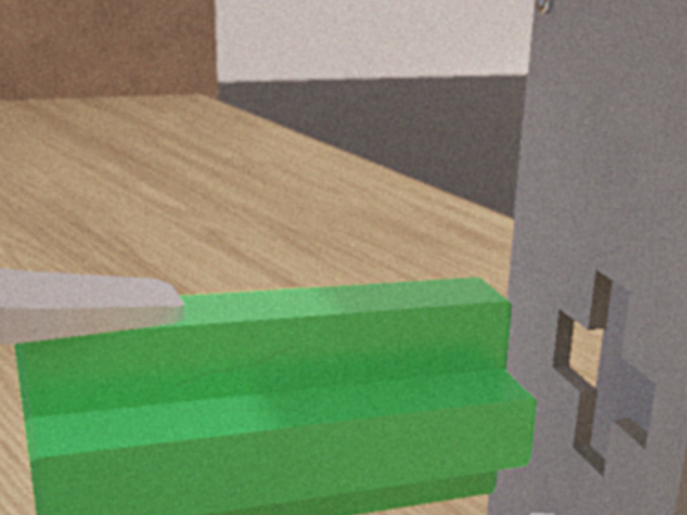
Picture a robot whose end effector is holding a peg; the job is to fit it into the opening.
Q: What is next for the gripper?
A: It's lined up and straight, so push it straight in.
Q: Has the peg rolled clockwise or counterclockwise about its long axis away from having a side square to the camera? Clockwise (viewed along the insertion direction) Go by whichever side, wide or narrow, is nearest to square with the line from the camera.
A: Clockwise
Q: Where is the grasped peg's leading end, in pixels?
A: (492, 386)
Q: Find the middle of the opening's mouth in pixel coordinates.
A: (599, 374)
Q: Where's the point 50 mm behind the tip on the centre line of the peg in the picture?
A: (159, 423)
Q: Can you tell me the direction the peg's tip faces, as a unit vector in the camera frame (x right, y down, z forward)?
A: [0.89, -0.12, 0.44]
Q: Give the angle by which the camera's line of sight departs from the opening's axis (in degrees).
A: 61°
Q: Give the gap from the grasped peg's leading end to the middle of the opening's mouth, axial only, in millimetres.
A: 19.4 mm
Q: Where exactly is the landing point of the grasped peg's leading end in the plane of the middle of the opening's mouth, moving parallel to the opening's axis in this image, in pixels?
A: (599, 375)
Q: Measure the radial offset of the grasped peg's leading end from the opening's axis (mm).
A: 0.1 mm
